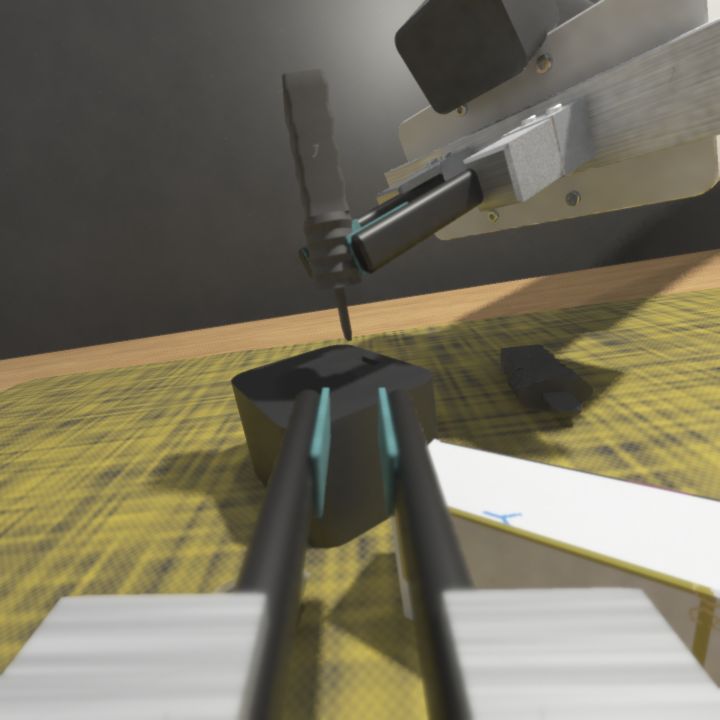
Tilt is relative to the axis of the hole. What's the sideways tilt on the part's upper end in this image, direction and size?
Left, 2°
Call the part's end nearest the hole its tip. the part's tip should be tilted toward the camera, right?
no
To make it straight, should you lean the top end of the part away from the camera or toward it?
toward
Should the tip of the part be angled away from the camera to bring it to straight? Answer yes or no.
yes
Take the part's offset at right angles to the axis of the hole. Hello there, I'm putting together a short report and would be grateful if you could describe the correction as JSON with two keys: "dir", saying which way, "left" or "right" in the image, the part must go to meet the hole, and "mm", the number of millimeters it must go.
{"dir": "right", "mm": 5.1}
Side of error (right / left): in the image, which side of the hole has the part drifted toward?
Left
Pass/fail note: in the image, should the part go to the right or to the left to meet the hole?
To the right
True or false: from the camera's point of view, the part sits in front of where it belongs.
True
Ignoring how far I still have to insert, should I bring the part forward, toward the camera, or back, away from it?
I should bring it back.
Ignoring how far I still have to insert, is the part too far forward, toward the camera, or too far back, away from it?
It's too far forward.
